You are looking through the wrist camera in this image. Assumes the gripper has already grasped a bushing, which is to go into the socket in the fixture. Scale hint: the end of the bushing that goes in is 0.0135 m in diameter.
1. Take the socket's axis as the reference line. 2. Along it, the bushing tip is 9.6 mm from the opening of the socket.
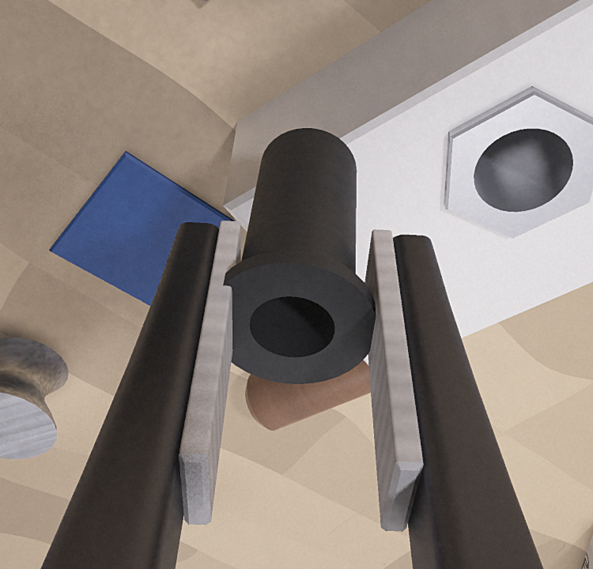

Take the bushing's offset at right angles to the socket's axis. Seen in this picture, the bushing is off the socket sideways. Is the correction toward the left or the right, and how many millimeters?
Toward the right, 30.6 mm

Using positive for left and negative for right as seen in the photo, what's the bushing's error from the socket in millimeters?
+30.6 mm

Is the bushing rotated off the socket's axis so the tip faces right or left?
Right

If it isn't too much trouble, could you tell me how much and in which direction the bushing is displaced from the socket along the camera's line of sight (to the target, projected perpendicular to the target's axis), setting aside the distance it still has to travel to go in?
14.4 mm toward the camera

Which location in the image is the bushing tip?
(308, 170)

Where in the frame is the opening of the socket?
(523, 172)

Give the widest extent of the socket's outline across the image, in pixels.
103 px

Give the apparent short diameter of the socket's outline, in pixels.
79 px

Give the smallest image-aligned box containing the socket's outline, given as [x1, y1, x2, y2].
[473, 128, 573, 211]

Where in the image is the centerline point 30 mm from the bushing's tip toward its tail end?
(293, 320)

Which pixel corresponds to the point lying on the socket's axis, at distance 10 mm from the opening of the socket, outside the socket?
(537, 209)

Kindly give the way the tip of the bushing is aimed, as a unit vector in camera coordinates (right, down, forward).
[0.04, -0.66, 0.75]

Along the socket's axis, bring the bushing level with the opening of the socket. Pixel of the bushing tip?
(309, 136)

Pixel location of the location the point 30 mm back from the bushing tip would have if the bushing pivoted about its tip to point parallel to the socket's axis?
(305, 320)

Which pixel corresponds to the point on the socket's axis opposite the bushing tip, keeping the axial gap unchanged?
(537, 207)
